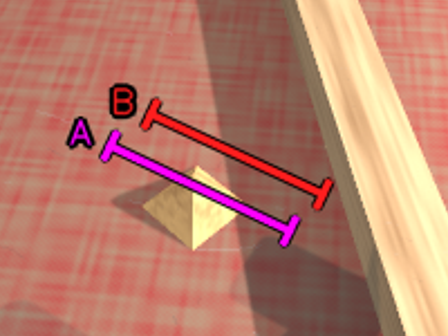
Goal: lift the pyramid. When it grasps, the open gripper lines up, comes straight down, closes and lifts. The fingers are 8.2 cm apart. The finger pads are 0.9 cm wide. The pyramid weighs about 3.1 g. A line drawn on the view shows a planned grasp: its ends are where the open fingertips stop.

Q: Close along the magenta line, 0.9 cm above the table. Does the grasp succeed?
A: No
